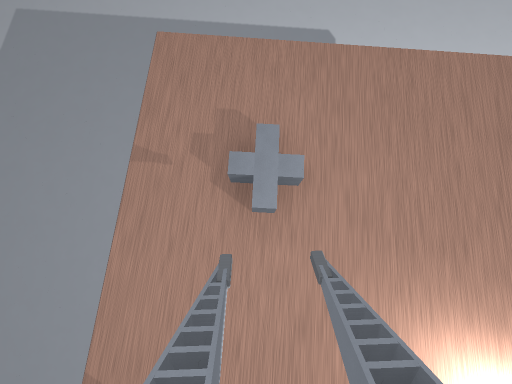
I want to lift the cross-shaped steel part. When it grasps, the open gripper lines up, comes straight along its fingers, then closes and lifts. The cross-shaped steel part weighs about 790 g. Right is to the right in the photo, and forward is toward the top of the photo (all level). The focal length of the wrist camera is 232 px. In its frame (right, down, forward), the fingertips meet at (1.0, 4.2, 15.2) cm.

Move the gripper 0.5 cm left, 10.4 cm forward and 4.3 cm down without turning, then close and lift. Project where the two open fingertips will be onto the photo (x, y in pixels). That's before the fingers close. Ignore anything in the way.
(234, 139) and (288, 137)

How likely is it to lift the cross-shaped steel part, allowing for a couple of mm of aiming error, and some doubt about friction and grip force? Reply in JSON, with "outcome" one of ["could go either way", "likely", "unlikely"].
{"outcome": "unlikely"}
